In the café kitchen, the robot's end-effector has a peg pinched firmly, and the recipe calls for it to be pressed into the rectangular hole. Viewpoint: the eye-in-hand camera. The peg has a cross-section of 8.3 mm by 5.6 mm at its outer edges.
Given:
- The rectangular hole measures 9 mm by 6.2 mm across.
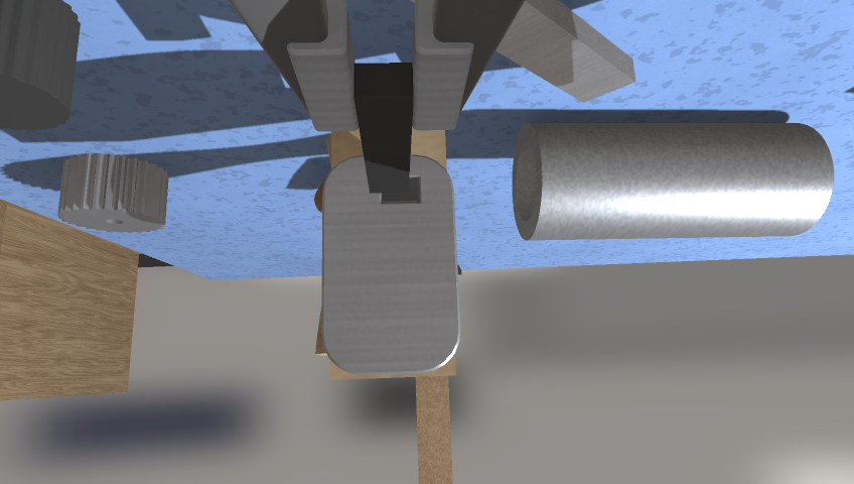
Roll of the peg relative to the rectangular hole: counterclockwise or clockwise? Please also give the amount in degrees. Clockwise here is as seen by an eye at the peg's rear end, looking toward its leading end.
0°
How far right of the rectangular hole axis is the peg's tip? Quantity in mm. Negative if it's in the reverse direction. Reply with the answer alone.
-2.5
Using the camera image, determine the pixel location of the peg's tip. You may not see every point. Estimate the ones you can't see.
x=388, y=181
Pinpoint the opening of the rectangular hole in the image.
x=400, y=189
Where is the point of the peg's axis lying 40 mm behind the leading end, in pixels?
x=384, y=92
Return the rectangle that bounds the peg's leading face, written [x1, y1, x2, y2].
[369, 168, 408, 193]
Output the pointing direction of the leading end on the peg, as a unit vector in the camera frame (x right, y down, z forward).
[-0.05, 0.22, 0.97]
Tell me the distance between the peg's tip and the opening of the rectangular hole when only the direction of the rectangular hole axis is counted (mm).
6.6 mm
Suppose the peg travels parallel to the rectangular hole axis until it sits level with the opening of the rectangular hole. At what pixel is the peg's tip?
x=389, y=190
